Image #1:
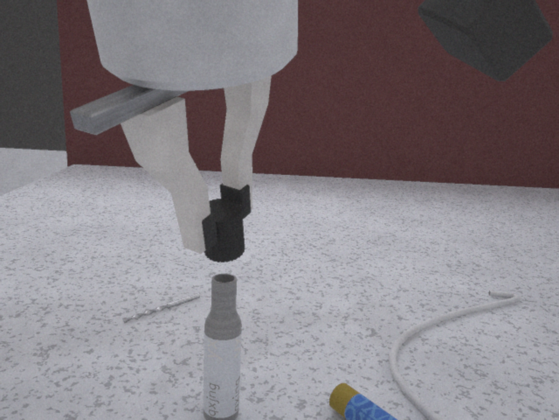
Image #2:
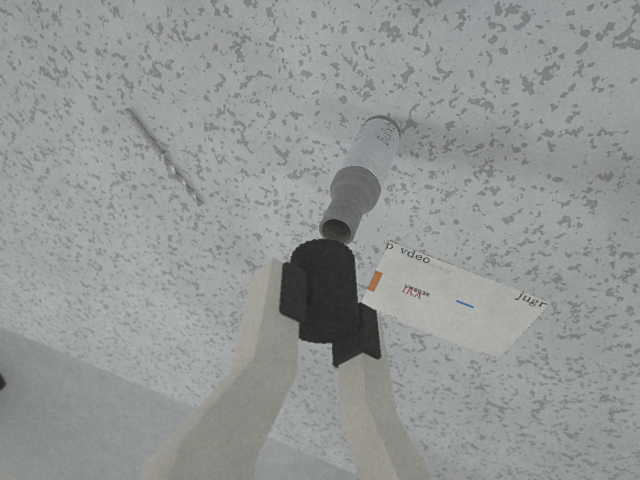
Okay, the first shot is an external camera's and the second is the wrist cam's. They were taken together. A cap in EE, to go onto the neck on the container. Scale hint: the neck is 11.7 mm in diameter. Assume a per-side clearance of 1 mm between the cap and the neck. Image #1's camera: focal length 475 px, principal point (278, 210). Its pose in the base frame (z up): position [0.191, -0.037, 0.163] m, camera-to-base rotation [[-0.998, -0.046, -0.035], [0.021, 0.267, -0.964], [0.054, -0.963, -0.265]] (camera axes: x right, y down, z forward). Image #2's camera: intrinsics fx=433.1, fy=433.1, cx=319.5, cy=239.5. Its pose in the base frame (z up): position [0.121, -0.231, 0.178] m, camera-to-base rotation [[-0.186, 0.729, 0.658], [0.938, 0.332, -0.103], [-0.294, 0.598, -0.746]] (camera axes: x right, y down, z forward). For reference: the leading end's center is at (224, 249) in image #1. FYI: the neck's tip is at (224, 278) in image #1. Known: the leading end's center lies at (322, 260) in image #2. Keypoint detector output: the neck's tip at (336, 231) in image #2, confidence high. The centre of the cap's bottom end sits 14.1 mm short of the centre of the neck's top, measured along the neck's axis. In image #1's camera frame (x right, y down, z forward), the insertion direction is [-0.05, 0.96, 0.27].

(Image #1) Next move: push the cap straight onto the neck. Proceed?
No. Swing the cap's back end 5.8 deg to the right and 17.9 deg away from the viewer, pivoting on its leading end. Then push it straight on.
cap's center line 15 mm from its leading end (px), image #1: (221, 222)
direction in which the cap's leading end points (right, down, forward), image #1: [0.02, 0.83, 0.55]
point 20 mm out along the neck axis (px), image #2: (317, 273)
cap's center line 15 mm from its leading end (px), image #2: (322, 303)
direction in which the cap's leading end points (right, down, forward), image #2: [0.00, -0.73, 0.69]
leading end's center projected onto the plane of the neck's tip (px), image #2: (335, 232)
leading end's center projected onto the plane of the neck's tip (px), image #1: (223, 278)
